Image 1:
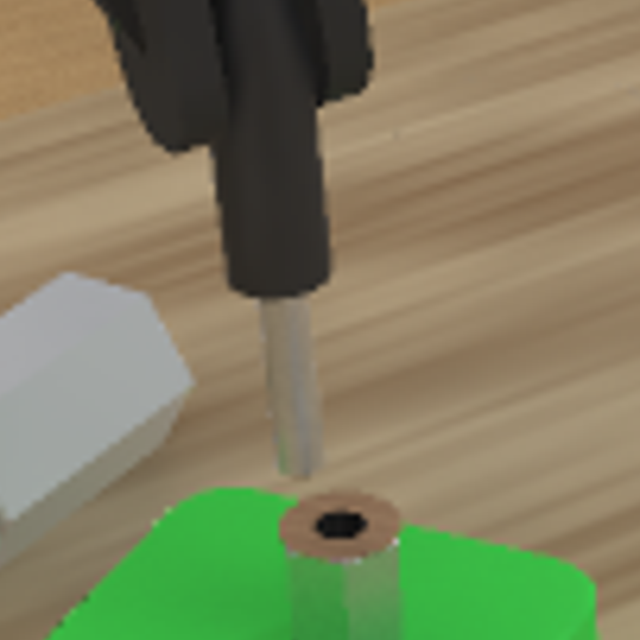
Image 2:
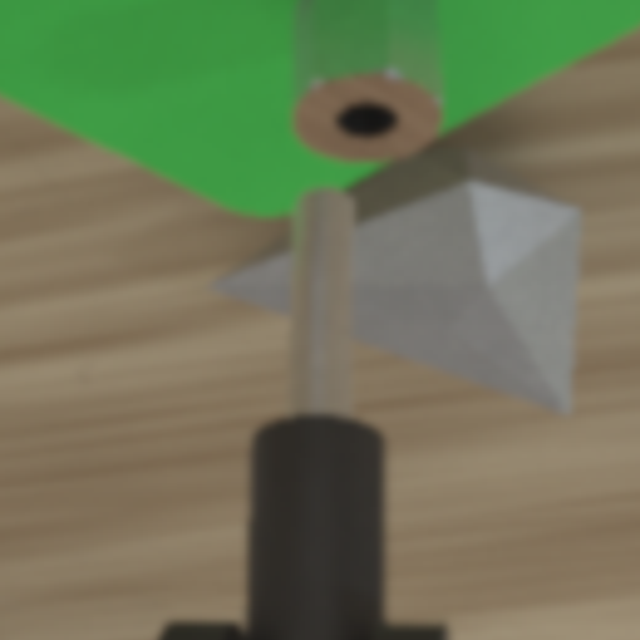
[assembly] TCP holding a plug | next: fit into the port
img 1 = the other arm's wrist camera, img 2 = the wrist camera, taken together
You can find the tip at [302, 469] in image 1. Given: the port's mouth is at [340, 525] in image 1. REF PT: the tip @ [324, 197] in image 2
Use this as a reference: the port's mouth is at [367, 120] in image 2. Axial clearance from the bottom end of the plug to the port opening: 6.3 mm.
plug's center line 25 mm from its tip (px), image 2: [316, 550]
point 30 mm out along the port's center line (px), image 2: [379, 530]
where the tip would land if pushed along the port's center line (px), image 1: [306, 534]
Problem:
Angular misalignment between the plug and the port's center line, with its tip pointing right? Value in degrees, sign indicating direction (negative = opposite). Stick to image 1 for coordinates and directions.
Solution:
+2
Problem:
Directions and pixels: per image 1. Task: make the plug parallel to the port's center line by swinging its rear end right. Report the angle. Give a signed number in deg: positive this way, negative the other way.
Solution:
+2
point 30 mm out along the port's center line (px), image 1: [319, 199]
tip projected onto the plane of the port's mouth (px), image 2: [324, 121]
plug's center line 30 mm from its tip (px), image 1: [263, 133]
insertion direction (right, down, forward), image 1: [0.04, 0.84, 0.55]
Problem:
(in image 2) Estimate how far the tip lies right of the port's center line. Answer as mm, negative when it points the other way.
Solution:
-2.9
